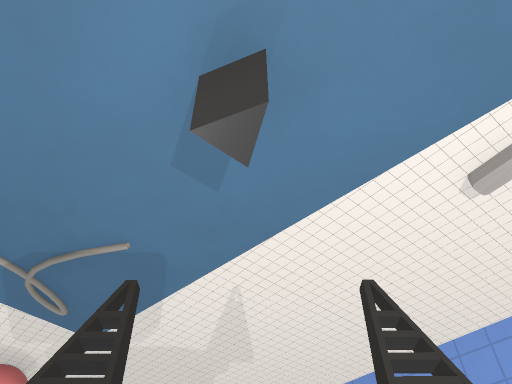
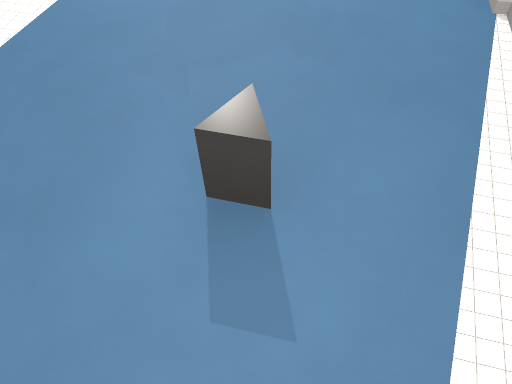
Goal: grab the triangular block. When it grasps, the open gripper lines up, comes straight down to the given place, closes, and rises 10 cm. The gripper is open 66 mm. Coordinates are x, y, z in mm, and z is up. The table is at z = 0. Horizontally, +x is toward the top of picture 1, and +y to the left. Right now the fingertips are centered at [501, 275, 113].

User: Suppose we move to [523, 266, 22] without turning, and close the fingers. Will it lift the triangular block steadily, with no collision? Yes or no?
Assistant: No

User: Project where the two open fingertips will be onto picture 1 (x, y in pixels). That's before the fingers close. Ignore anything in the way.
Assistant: [192, 67] and [351, 68]
